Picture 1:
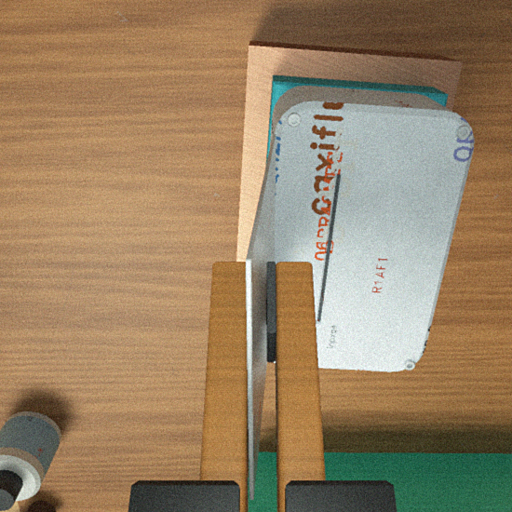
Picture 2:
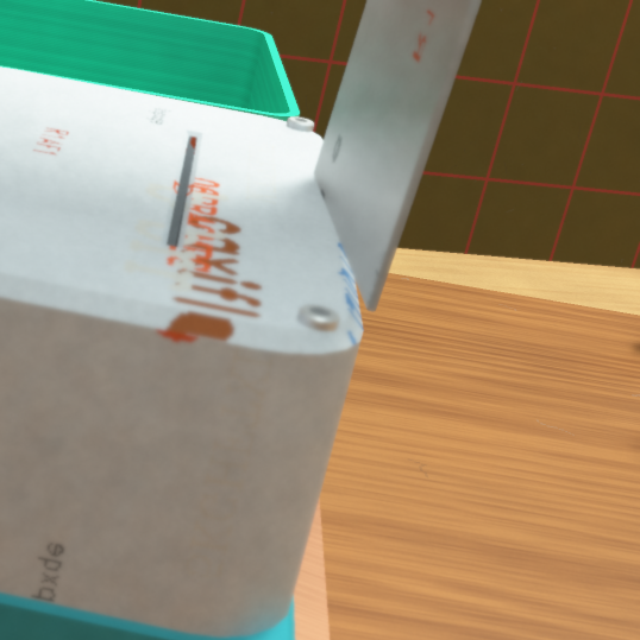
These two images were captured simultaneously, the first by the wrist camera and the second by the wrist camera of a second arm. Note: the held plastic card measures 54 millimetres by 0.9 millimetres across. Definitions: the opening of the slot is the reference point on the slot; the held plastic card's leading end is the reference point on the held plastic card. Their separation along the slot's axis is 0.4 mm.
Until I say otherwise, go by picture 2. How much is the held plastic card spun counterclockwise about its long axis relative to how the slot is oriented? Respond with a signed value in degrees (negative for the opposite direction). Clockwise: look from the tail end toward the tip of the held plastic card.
4
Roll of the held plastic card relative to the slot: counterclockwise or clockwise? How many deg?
Counterclockwise, 4 degrees
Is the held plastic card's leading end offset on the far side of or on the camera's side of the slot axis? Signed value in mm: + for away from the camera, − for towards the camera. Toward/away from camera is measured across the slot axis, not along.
-10.7
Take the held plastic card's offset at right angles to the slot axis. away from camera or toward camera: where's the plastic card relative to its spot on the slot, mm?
toward camera, 10.7 mm
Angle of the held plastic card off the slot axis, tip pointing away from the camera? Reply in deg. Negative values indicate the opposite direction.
-1
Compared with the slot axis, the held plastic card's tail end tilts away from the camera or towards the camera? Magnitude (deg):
Away, 1 degree
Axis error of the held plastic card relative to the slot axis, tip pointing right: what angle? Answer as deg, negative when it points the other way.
-4
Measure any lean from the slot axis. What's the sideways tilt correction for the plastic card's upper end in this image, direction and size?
Left, 4°
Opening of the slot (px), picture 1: (328, 253)
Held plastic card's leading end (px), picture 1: (273, 217)
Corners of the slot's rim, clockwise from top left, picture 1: (336, 178), (340, 178), (321, 320), (317, 319)
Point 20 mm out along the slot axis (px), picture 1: (335, 281)
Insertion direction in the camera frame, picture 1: [0.00, -0.43, 0.90]
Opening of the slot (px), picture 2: (184, 180)
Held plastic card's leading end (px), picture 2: (339, 234)
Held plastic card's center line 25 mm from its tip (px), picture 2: (405, 30)
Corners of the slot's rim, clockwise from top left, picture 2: (189, 133), (198, 134), (178, 242), (167, 240)
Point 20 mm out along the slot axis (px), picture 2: (216, 27)
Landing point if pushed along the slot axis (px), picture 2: (338, 237)
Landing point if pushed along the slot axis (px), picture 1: (273, 216)
